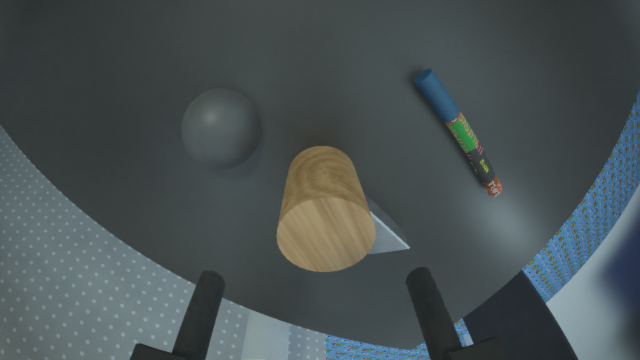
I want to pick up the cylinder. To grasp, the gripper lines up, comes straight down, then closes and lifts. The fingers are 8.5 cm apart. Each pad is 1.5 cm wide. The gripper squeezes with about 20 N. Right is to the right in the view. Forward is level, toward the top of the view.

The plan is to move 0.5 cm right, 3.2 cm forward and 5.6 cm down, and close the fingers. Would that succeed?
No.

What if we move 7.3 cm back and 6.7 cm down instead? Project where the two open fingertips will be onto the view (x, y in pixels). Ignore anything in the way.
(265, 273) and (365, 272)

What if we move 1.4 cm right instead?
(252, 282) and (431, 274)

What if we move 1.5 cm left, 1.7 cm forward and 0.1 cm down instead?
(186, 250) and (381, 252)

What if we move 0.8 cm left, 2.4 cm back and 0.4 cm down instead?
(224, 300) and (379, 300)

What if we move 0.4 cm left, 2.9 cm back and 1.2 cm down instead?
(236, 296) and (383, 294)

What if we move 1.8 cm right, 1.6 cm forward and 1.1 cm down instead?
(259, 243) and (439, 236)

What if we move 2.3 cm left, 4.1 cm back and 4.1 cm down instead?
(223, 271) and (344, 273)

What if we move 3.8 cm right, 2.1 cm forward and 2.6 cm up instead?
(301, 306) and (514, 275)
